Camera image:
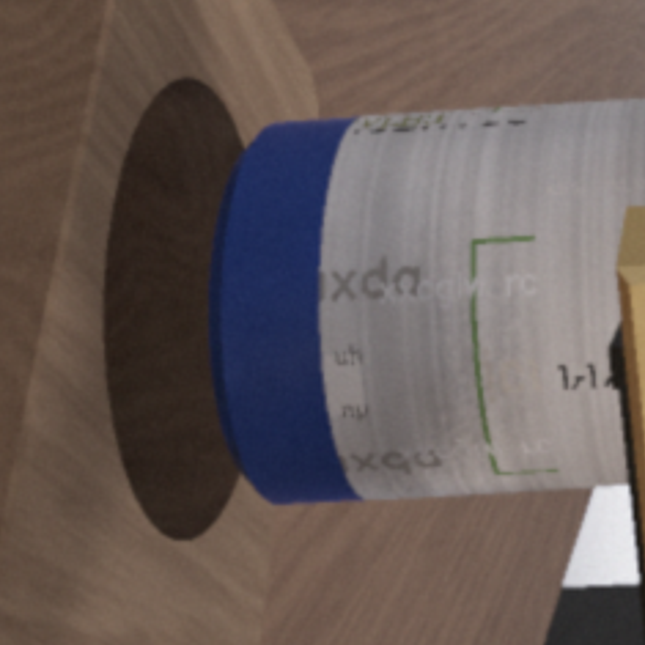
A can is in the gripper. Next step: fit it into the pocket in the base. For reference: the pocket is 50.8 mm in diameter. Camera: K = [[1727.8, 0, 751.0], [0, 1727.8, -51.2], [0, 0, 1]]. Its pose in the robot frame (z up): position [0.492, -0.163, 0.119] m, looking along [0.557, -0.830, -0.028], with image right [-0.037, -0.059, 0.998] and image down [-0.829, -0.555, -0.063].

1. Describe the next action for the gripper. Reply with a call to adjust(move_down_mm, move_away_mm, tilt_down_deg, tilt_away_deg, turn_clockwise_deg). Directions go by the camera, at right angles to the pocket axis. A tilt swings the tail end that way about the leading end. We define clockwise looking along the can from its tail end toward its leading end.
adjust(-1.2, -0.6, 0, 0, 0)
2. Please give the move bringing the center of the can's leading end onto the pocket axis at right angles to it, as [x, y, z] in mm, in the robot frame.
[0.9, 1.0, 0.0]
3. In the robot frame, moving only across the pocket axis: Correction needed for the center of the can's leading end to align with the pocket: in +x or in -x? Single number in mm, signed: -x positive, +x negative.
-1
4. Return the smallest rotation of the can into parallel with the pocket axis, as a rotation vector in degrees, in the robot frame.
[0, 0, 0]
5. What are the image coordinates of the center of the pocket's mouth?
(195, 303)
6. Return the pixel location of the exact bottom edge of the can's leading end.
(267, 485)
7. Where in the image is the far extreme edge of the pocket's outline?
(266, 299)
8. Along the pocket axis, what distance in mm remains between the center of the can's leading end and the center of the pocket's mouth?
8 mm
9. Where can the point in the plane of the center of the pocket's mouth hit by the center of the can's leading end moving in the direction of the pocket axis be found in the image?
(197, 314)
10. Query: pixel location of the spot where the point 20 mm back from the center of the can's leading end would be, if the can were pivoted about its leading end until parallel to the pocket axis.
(443, 300)
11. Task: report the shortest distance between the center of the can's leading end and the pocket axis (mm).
1
